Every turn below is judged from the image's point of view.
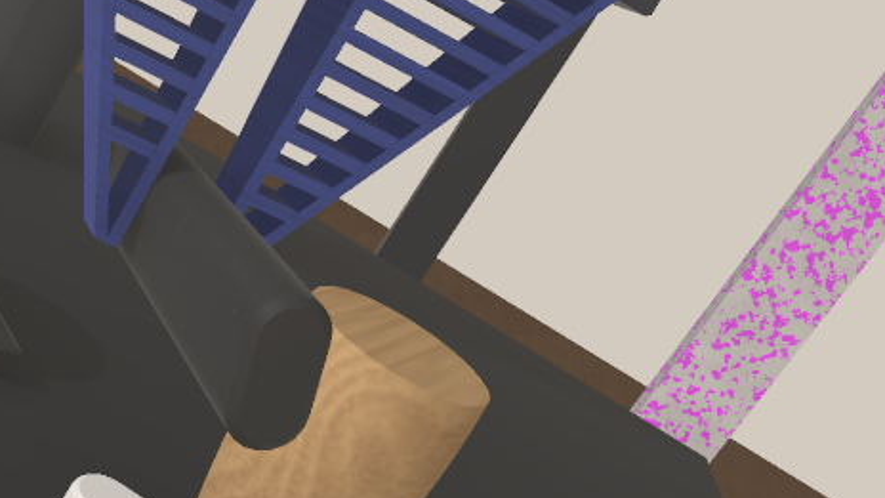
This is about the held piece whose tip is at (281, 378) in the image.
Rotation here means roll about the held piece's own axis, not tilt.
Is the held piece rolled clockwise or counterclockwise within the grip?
Counterclockwise
